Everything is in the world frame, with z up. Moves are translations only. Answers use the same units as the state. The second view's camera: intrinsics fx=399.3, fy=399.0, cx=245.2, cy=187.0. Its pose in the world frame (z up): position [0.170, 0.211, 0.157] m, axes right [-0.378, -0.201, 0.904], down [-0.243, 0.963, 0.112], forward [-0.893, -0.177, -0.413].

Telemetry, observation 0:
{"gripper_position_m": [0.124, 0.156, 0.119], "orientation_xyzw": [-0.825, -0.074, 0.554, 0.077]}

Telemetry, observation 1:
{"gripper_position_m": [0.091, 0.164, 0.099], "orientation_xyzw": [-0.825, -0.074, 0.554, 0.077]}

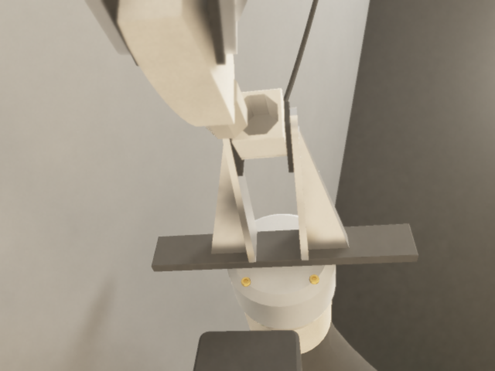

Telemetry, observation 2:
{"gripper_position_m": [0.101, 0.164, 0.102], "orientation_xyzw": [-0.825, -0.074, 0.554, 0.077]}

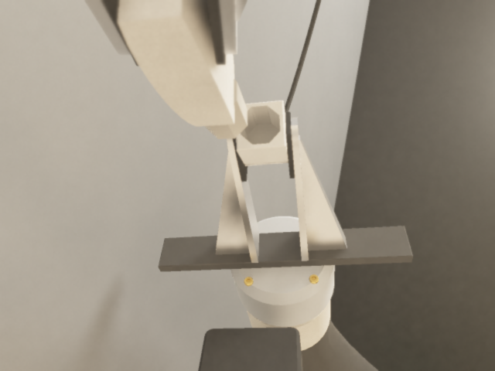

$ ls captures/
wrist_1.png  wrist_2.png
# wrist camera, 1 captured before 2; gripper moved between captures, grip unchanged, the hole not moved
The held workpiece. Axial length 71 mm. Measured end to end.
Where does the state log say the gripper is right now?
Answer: [0.101, 0.164, 0.102]
